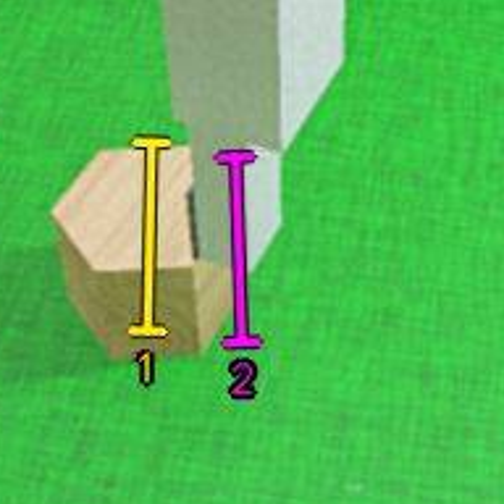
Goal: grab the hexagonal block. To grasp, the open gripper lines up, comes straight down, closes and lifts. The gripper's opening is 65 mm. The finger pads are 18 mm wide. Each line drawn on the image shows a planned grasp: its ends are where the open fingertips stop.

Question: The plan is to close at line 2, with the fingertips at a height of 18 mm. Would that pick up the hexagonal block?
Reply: No
